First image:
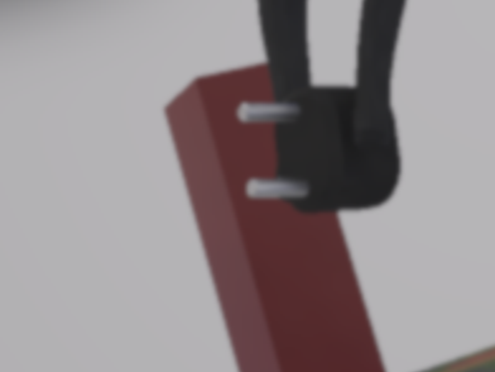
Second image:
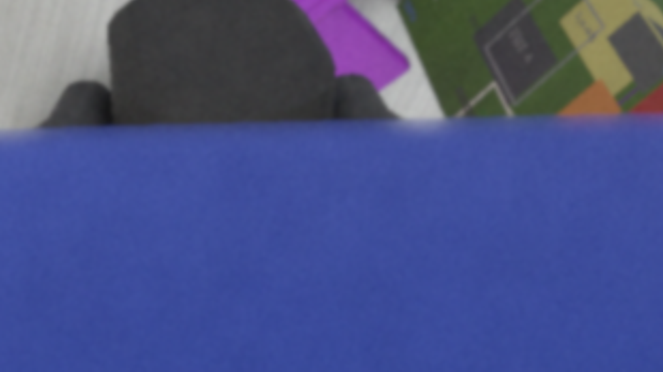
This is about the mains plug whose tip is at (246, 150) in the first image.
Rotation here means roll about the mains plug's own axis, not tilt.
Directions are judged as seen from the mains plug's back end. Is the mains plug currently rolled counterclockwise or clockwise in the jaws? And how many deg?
Counterclockwise, 12.7°
